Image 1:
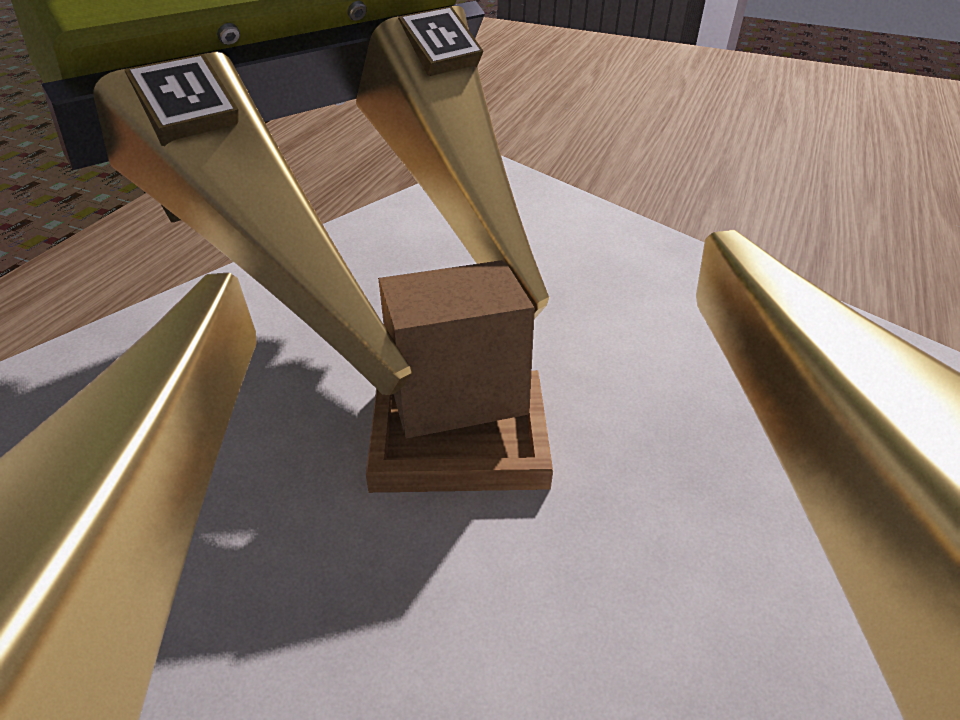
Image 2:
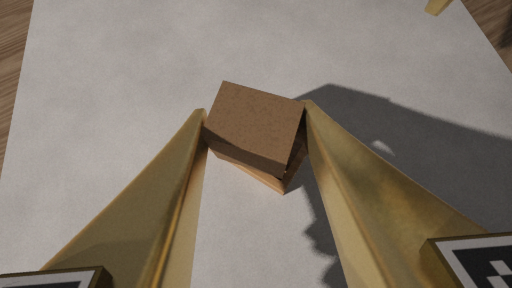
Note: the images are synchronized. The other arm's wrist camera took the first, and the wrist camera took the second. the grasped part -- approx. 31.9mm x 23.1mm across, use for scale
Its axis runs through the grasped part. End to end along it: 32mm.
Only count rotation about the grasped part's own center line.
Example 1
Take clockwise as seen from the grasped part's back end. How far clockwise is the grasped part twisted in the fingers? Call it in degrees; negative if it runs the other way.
23.2
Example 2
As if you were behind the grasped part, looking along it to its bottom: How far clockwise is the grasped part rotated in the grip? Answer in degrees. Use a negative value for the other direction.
23.2
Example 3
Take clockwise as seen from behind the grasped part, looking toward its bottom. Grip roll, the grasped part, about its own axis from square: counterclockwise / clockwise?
Clockwise
